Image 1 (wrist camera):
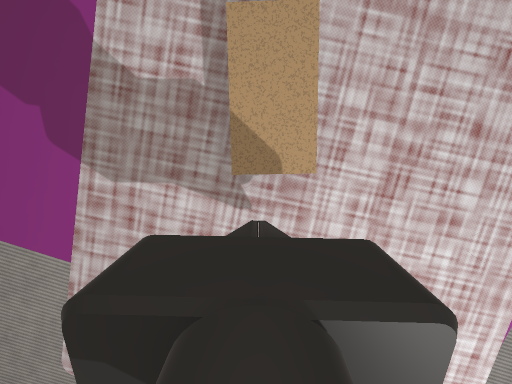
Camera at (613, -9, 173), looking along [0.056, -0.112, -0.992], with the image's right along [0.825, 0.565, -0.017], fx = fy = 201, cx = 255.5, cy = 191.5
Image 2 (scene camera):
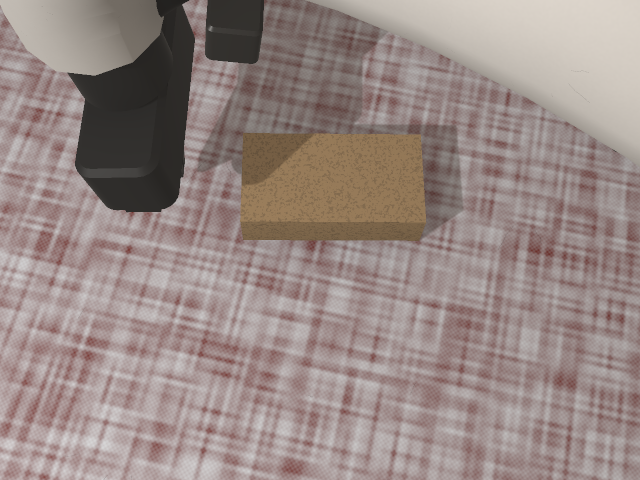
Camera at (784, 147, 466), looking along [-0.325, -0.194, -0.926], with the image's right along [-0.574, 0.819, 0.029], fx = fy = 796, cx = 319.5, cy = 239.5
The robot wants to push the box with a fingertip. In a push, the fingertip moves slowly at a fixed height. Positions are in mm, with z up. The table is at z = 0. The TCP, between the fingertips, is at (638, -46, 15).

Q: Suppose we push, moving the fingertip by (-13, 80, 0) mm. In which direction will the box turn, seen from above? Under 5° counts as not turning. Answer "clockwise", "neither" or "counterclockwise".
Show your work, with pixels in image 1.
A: The push goes from (258, 222) to (304, 129).
In image 1, it goes mostly up.
The center of mass is at (272, 99).
The push's line passes right of the center of mass.
Pushing up, right of the center of mass, turns it counterclockwise.
Answer: counterclockwise

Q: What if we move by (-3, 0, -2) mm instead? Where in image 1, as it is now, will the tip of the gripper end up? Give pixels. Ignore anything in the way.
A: (255, 220)

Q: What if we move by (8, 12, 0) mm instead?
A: (274, 216)

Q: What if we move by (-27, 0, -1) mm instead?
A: (231, 204)
